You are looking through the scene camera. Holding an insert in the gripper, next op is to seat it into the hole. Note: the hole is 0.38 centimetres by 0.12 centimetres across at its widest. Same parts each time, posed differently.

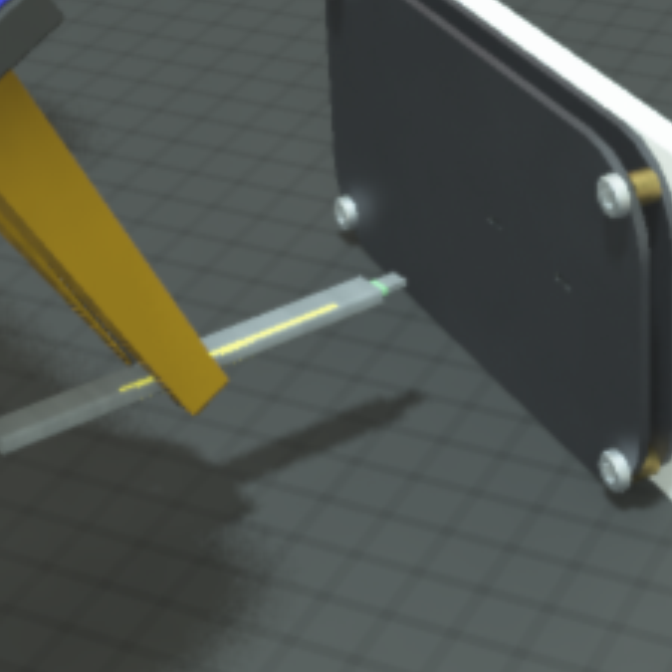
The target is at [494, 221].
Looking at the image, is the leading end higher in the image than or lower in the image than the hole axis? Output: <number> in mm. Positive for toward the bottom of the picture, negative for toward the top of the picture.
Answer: +4.1
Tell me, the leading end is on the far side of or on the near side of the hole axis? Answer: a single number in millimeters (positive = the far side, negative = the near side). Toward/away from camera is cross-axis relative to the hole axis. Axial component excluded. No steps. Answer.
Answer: +2.6
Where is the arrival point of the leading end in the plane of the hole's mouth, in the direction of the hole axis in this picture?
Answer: [495, 249]

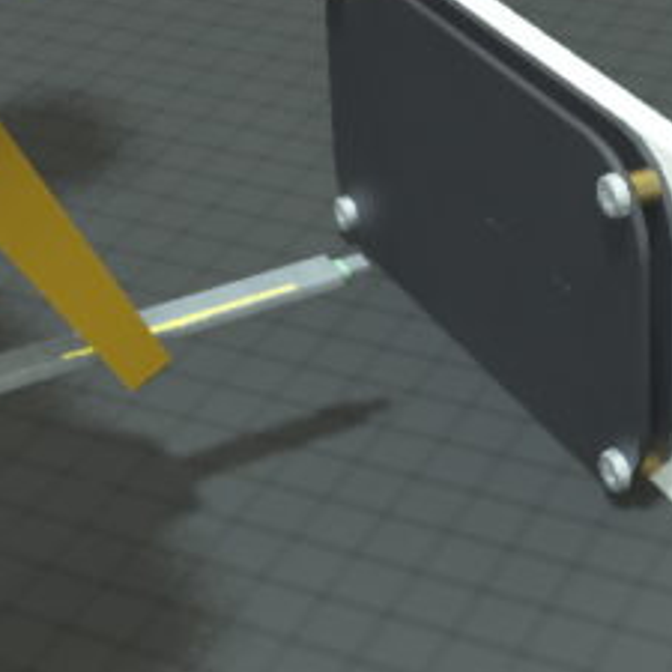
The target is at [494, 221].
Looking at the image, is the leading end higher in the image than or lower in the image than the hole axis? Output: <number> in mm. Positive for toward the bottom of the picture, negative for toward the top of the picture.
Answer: 0.0
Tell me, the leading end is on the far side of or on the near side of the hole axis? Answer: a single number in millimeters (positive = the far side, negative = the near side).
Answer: 0.0
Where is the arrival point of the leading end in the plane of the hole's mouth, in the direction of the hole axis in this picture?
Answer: [494, 221]

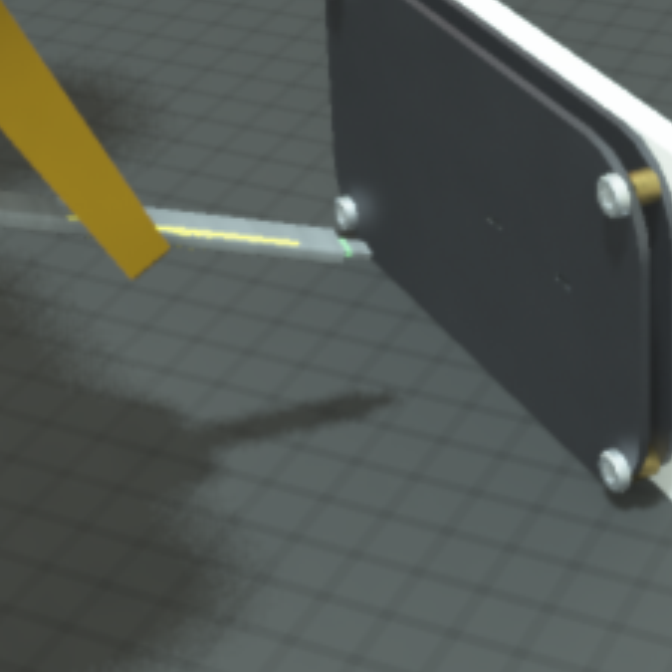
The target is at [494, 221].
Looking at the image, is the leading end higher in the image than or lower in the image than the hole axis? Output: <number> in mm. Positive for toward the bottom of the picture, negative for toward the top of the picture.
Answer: -1.5
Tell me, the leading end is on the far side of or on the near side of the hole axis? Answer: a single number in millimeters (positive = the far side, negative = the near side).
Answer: -0.5
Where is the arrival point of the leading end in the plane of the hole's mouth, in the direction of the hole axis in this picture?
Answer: [493, 212]

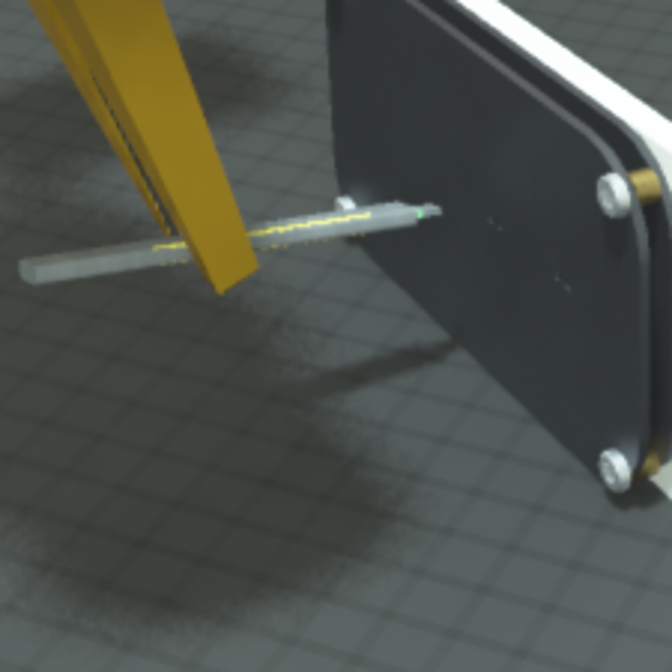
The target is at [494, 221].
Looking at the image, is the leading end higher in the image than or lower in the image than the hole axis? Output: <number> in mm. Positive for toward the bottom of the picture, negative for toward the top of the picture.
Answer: -4.5
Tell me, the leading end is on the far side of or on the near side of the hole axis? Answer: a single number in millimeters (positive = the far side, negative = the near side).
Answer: +7.6
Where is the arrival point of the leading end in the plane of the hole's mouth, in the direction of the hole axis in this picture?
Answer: [466, 199]

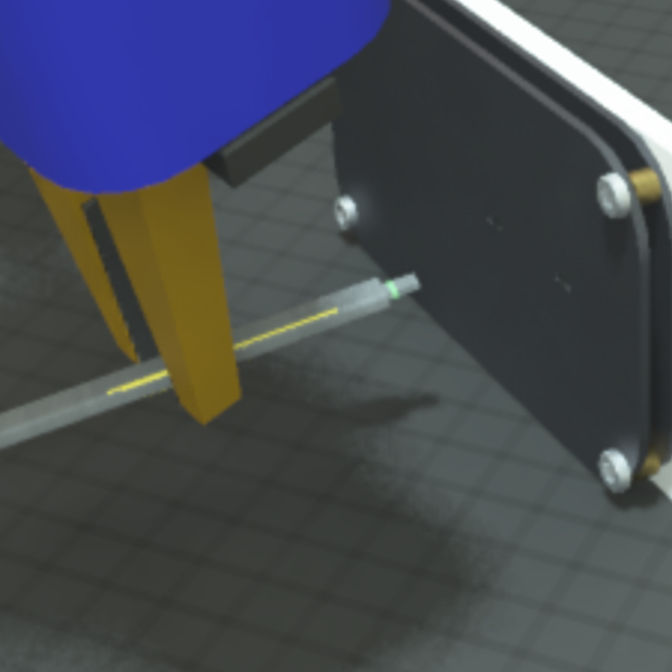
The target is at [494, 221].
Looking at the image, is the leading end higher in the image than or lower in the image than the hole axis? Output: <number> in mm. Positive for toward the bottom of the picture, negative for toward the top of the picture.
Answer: +5.1
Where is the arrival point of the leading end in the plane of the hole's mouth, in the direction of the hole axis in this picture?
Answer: [503, 253]

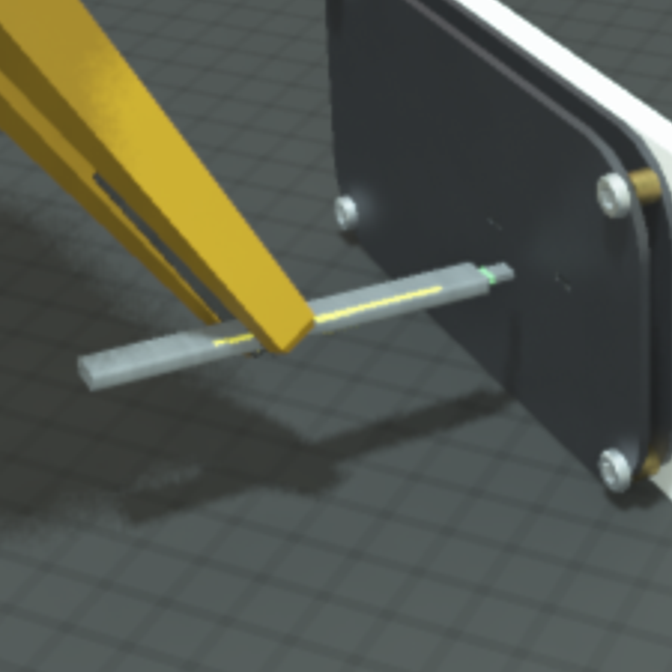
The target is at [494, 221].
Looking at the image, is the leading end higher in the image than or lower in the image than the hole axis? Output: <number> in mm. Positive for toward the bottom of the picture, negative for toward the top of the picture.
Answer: +7.7
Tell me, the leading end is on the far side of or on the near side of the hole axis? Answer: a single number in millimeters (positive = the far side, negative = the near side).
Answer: -4.1
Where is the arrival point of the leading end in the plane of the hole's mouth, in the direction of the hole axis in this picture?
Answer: [520, 266]

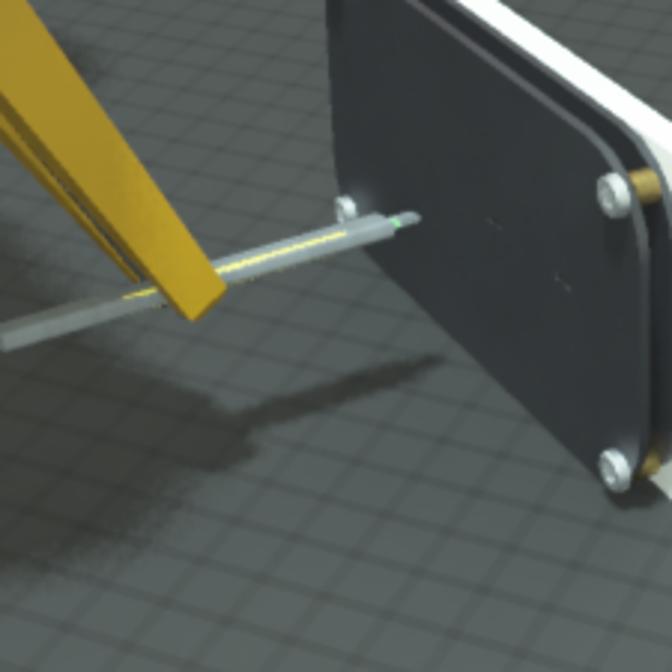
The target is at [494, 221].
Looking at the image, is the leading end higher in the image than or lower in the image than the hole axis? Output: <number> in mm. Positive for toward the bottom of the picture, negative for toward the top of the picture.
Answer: -4.4
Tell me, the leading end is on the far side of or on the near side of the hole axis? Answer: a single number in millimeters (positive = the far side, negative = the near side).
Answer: +4.5
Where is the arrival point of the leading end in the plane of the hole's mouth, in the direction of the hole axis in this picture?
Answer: [474, 198]
